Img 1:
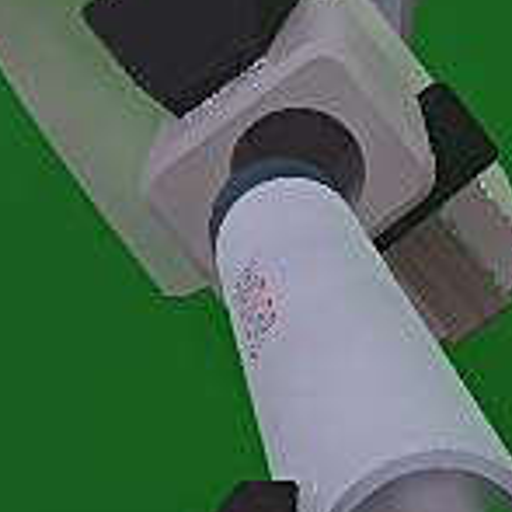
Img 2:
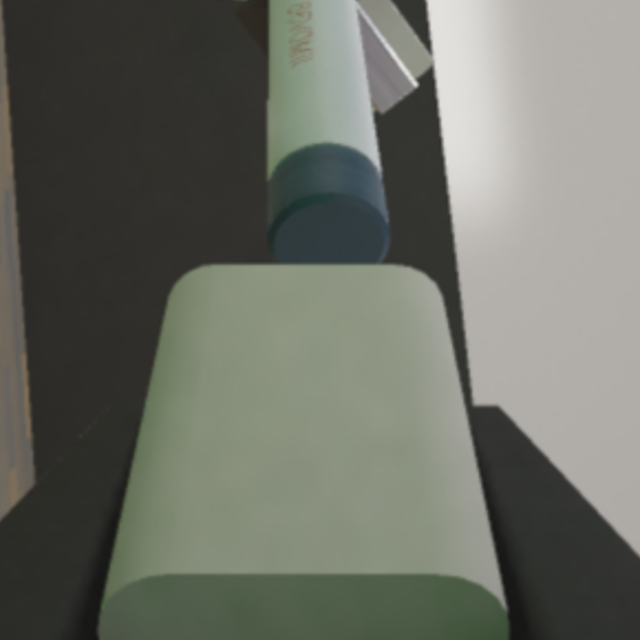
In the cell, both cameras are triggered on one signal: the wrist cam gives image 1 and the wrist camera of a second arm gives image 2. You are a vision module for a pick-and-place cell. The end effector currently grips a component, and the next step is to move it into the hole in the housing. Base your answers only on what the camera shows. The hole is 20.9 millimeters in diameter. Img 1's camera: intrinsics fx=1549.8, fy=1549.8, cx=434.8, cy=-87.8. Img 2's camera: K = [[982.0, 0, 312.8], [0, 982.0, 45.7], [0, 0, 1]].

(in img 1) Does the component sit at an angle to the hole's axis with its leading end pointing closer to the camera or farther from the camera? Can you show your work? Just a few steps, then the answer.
Leading end at [277, 223]
50 mm back along its center line: [330, 344]
If it were straight, that would be at [264, 379]
The difference has a component of 35.4 px closer to the camera
At about 9.39 px/mm, that's 35.4 / 9.39 = 3.8 mm
Its tail end leans asin(3.8 / 50) = 4° that way, so its leading end points farther from the camera
=> Farther

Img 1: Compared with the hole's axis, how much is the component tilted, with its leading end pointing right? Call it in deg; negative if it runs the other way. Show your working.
Leading end at [277, 223]
50 mm back along its center line: [330, 344]
If it were straight, that would be at [264, 379]
The difference has a component of 64.4 px right
At about 9.81 px/mm, that's 64.4 / 9.81 = 6.6 mm
Its tail end leans asin(6.6 / 50) = 8° that way, so its leading end points left
=> -8

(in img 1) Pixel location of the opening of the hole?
[297, 174]

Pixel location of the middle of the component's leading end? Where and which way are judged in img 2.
[329, 245]

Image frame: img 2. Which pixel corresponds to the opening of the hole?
[308, 381]

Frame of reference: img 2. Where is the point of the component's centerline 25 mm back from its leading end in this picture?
[322, 145]

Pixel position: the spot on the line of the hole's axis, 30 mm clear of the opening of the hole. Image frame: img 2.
[308, 241]

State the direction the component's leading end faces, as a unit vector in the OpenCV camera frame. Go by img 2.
[0.03, 0.50, -0.86]

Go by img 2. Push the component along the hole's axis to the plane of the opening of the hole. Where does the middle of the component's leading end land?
[333, 385]

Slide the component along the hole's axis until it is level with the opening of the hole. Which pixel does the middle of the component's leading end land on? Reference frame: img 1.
[282, 161]
